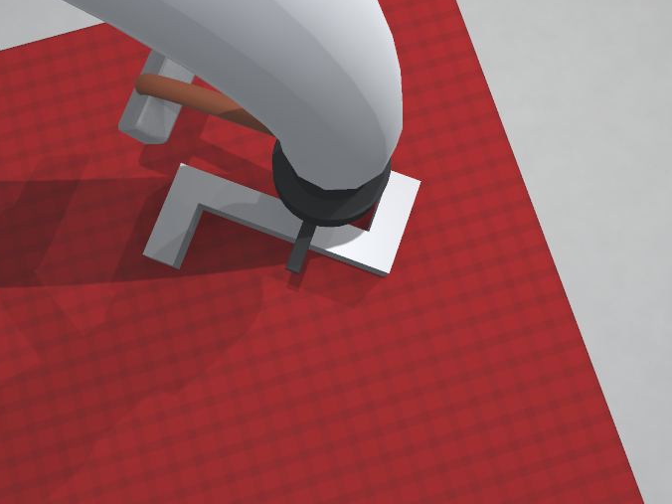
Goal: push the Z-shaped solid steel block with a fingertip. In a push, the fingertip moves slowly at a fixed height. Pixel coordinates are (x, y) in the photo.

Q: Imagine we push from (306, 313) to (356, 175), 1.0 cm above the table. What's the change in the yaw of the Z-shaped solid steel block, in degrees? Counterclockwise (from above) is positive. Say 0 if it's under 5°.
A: 38
